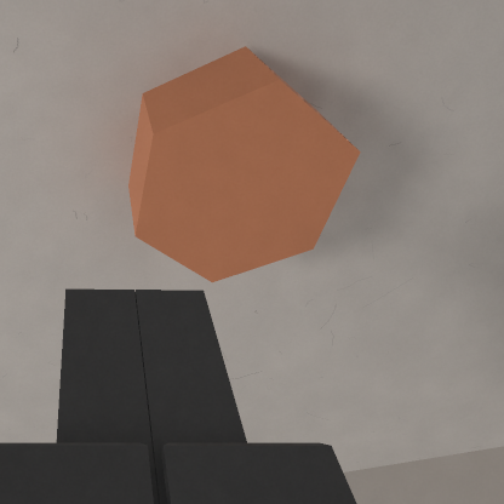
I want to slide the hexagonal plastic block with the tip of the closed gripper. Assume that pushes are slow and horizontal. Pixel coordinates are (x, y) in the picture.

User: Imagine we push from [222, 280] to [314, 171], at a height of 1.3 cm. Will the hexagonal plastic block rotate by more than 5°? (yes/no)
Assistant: yes
